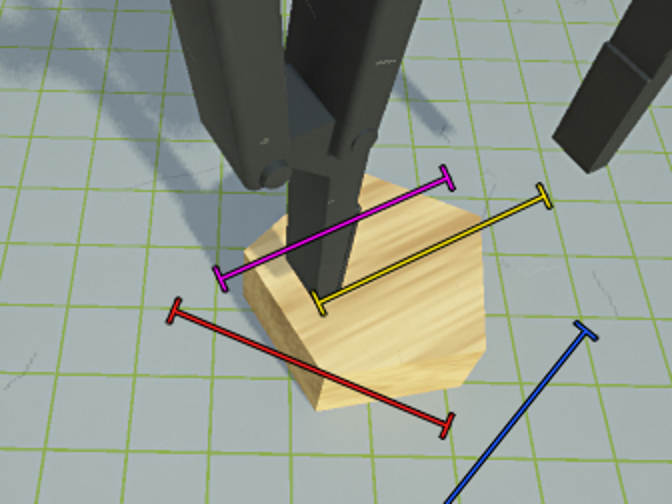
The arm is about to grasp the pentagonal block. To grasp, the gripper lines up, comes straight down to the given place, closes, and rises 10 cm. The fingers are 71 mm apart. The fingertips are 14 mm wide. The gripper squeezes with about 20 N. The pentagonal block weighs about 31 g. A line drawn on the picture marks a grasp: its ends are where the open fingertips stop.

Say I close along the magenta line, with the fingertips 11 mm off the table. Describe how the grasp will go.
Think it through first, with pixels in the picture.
Open fingertips: (220, 279) and (447, 178)
Way in: clear.
The fingers overlap it by 10 mm from their tips.
Width at the pads: 46 mm
Once gripped, the pads press on it about 20° from head-on.
Weight: about 31 g
Center of mass: (368, 288), 20 mm horizontally from the middle of where it's gripped
The pads can hold that.
Answer: It's held firmly, and lifts cleanly.
